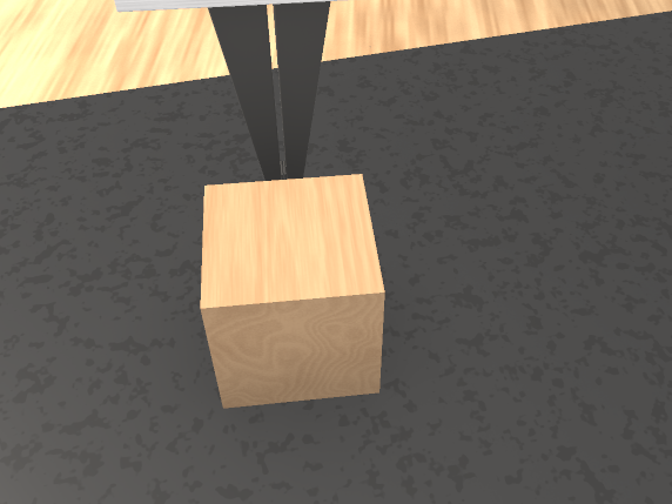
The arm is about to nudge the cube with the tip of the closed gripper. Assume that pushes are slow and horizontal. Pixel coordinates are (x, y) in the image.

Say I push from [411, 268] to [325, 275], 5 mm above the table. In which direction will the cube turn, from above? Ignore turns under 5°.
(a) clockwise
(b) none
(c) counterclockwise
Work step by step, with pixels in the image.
In the image, it goes mostly left.
The center of mass is at [293, 290]. Projected to the push's height, it's at [296, 329].
The push's line passes above the center of mass.
Pushing left, above the center of mass, turns it counterclockwise.
Answer: c
